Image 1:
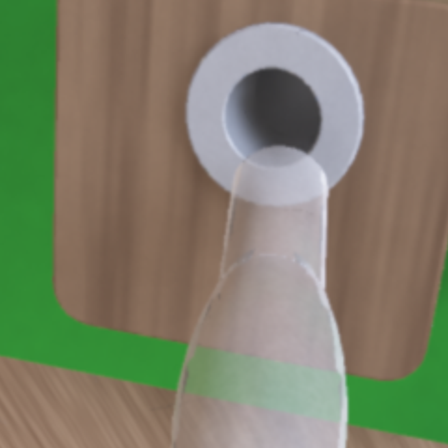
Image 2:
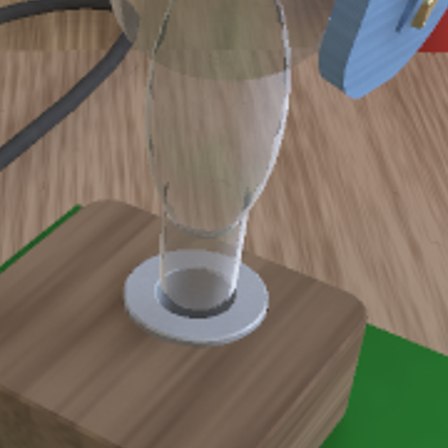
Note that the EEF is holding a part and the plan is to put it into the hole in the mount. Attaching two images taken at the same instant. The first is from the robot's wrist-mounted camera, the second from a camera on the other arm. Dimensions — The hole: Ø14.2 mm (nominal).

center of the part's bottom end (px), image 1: (280, 185)
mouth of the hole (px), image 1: (272, 119)
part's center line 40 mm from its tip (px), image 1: (262, 390)
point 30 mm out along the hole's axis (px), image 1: (219, 169)
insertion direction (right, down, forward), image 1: [0.22, -0.42, 0.88]
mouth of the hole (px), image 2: (195, 292)
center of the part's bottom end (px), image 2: (198, 278)
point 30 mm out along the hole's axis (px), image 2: (208, 147)
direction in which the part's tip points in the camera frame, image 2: [0.07, 0.41, 0.91]
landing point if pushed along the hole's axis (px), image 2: (194, 319)
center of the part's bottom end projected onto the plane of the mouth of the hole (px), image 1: (292, 168)
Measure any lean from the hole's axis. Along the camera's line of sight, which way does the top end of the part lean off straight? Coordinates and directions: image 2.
Toward the camera
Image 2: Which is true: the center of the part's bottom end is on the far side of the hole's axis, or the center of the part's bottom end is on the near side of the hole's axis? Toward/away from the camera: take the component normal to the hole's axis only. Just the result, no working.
near side
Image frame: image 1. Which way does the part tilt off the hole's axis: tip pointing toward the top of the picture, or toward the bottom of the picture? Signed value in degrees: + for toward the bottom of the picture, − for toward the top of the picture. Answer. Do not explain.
-20
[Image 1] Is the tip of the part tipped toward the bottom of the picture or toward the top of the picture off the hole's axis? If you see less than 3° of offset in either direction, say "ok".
up
